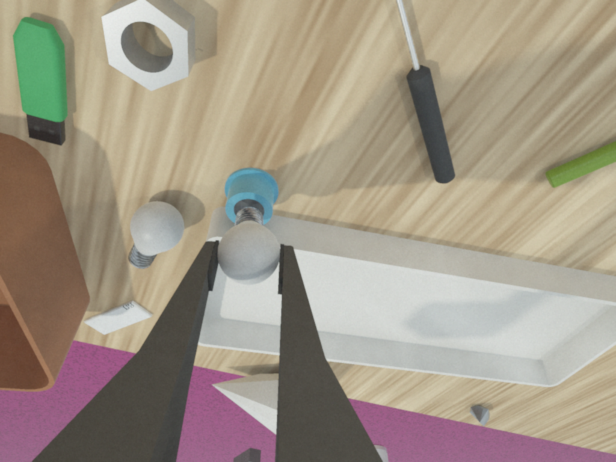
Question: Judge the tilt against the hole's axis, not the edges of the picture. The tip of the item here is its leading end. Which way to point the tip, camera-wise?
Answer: Toward the camera.
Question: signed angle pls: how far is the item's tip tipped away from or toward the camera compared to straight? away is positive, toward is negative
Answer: +12.6°
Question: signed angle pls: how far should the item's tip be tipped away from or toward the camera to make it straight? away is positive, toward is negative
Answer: -12.6°
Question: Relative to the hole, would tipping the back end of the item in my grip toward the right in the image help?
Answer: No
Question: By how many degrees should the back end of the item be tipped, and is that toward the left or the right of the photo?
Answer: 3.4°, toward the left.
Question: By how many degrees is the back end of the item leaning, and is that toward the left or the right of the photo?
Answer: 3.4°, toward the right.
